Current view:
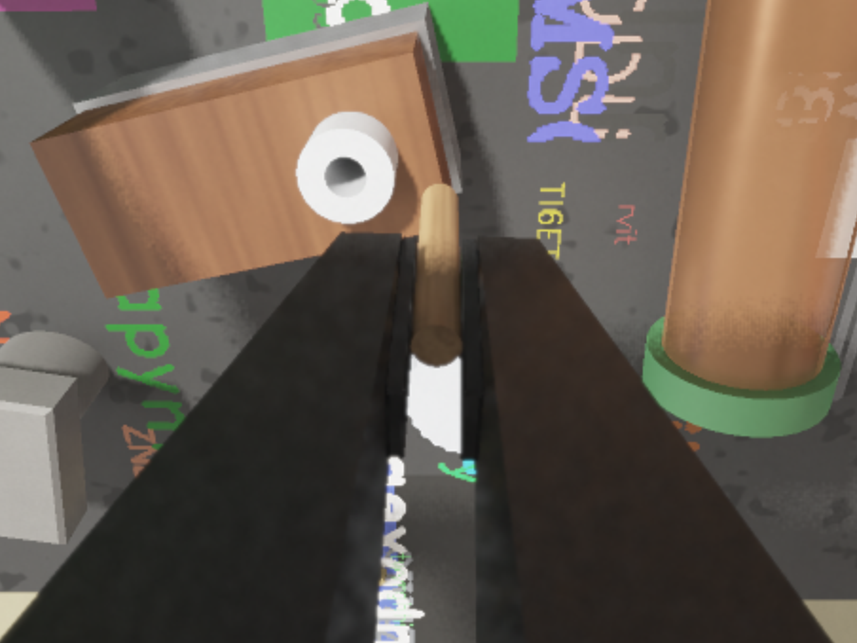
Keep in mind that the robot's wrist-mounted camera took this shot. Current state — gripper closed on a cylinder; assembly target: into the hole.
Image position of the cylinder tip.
(439, 200)

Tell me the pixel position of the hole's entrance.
(345, 177)

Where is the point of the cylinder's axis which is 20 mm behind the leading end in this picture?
(437, 283)

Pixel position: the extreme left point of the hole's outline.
(324, 172)

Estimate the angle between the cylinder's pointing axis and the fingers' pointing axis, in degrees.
3.1

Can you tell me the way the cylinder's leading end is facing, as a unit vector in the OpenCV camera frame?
[0.01, -0.55, 0.84]

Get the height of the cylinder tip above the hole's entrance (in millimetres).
9

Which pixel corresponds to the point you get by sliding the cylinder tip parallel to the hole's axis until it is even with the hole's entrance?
(440, 176)

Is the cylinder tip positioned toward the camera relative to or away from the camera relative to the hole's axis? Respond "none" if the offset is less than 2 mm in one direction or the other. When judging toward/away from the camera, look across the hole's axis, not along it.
Toward

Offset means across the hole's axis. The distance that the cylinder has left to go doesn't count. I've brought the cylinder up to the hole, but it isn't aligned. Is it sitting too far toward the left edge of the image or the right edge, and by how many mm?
The right edge, 12 mm

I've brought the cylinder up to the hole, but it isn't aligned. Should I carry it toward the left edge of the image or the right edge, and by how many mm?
The left edge, 12 mm

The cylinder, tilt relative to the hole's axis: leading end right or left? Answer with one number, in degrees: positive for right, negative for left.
-0.8

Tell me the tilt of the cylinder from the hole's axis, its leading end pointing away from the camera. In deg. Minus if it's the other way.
-2.8
